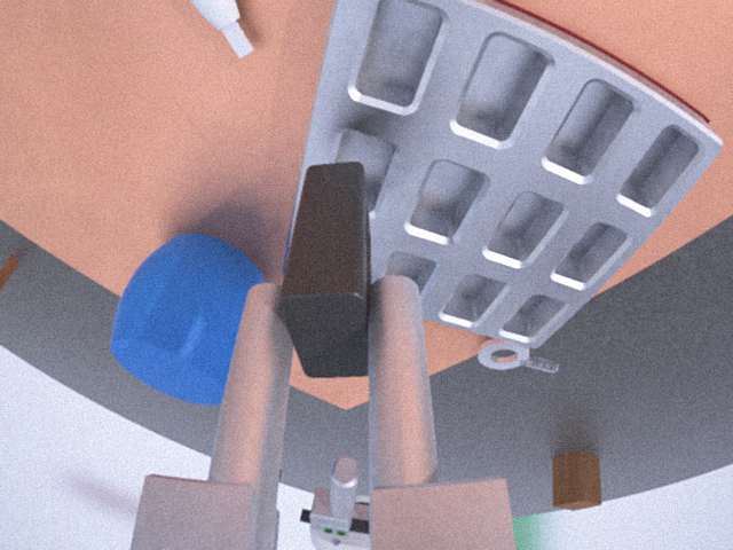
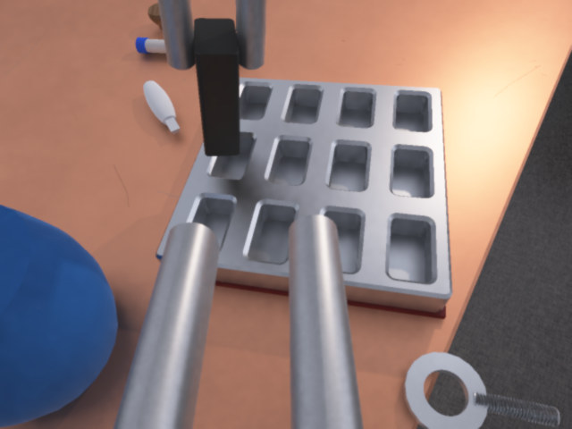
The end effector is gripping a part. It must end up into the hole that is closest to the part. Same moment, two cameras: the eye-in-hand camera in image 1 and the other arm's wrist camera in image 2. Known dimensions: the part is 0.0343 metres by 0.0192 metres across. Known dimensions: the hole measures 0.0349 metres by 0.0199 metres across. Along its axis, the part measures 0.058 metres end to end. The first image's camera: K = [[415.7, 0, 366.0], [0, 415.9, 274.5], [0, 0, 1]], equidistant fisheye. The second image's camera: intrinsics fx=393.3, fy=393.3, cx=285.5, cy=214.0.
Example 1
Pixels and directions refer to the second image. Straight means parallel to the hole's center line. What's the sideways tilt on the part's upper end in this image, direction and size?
Right, 10°

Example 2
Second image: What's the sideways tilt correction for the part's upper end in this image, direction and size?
Left, 10°

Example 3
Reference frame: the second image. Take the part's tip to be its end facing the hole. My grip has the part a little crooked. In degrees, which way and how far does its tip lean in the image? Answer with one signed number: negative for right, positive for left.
10°

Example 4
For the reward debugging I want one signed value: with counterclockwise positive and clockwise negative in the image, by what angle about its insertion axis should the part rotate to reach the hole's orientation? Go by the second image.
-19°

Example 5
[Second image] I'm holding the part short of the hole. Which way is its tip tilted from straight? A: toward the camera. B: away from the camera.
A

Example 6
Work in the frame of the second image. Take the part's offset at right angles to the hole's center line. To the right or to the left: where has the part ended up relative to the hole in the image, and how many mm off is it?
To the left, 4 mm

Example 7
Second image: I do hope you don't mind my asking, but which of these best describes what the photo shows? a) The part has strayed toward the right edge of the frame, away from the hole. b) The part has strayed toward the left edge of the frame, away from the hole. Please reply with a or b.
b
